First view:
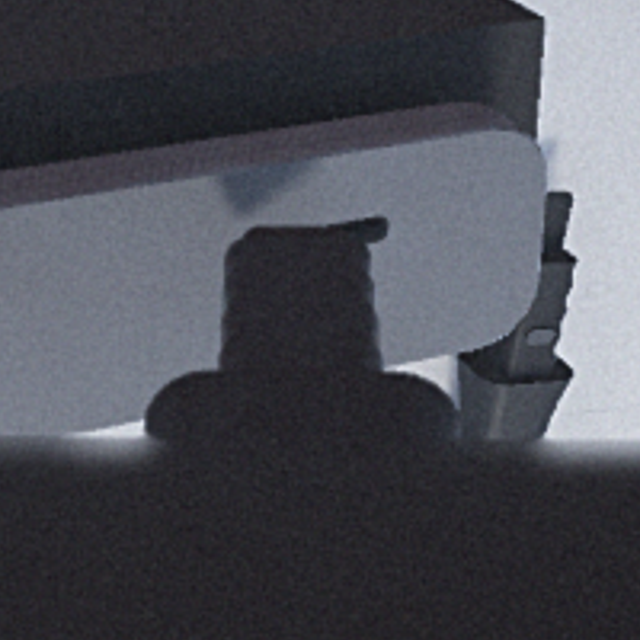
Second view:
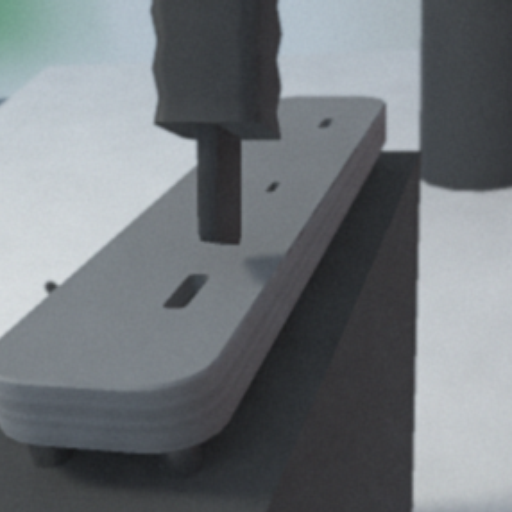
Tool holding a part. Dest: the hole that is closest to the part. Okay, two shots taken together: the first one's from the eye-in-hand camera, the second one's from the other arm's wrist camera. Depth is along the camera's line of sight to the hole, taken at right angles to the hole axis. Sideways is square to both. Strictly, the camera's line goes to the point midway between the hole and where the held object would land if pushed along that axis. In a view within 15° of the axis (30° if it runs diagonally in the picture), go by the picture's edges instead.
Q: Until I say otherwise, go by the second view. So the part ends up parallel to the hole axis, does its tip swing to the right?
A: Yes

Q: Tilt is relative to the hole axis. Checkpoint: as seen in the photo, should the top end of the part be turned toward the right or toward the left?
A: left

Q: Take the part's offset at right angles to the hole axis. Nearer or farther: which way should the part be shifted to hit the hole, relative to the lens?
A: Nearer

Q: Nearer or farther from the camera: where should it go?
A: nearer

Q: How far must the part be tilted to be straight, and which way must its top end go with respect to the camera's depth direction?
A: 21 degrees, top end toward the camera

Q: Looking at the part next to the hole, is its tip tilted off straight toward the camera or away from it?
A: Its tip is tilted off toward the camera.
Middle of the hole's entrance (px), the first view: [340, 236]
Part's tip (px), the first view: [296, 237]
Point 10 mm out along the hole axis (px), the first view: [382, 277]
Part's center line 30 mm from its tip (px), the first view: [299, 401]
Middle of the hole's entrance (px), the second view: [187, 290]
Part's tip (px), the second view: [220, 243]
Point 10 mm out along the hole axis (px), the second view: [175, 209]
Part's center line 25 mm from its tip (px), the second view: [218, 24]
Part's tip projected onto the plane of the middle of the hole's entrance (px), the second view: [223, 271]
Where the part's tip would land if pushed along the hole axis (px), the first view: [282, 222]
